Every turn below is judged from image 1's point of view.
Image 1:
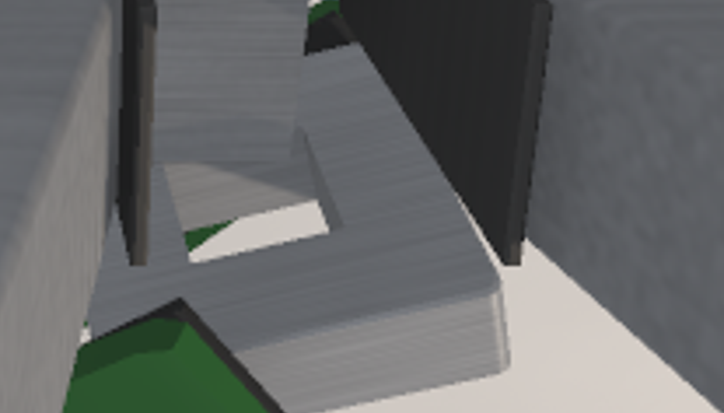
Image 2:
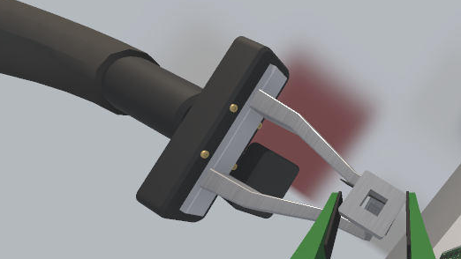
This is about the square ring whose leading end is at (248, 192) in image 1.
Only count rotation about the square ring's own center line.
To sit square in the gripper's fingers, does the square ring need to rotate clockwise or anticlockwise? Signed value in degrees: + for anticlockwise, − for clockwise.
-30.3

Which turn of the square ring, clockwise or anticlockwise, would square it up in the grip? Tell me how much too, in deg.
30.3 degrees clockwise
